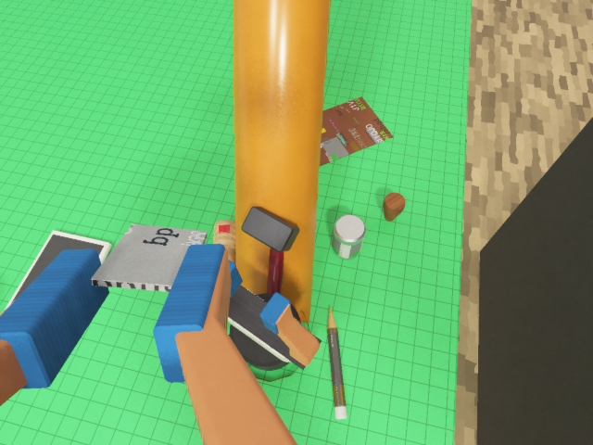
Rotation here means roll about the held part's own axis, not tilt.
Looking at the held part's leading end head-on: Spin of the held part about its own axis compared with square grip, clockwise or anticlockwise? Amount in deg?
9 degrees anticlockwise
